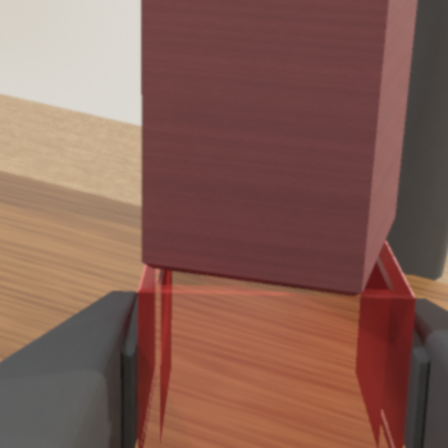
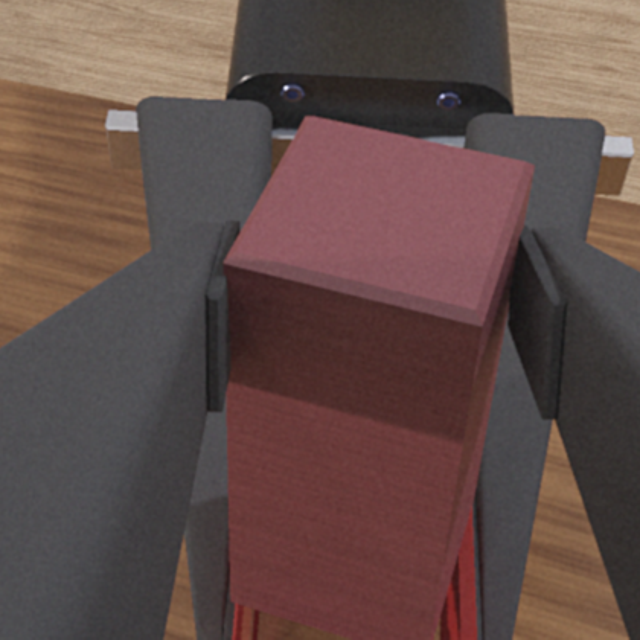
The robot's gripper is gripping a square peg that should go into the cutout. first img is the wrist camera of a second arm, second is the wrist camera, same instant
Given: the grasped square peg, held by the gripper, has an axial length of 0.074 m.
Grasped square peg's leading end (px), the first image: (275, 246)
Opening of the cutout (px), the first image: (271, 255)
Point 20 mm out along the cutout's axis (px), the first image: (276, 124)
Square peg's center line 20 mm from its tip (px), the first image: (282, 115)
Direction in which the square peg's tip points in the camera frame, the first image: [-0.02, 0.90, 0.43]
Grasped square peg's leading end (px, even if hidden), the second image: (355, 555)
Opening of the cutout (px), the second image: (356, 577)
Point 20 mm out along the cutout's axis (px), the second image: (364, 514)
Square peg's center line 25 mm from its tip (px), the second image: (364, 456)
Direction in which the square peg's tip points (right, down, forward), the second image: [-0.01, 0.74, 0.67]
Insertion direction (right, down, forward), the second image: [-0.01, 0.66, 0.75]
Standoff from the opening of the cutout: 2.3 mm
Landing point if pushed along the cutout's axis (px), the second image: (354, 561)
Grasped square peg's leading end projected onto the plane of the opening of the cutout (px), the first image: (274, 260)
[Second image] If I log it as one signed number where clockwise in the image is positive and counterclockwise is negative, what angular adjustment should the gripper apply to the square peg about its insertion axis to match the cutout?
-15°
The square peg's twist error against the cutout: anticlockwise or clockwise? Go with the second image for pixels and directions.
The twist error is clockwise.
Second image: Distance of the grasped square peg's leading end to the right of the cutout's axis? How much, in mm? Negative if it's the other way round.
-0.6
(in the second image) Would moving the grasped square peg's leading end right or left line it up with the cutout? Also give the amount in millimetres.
0.6 mm right
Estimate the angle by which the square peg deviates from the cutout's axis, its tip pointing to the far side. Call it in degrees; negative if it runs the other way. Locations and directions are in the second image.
-6
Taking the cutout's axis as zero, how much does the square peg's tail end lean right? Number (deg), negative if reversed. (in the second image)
-1
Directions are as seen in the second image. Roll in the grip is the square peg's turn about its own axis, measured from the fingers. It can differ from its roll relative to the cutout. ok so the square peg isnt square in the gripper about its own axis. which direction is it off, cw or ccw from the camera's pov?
cw
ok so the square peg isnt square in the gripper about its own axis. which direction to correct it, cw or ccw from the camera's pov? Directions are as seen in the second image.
ccw
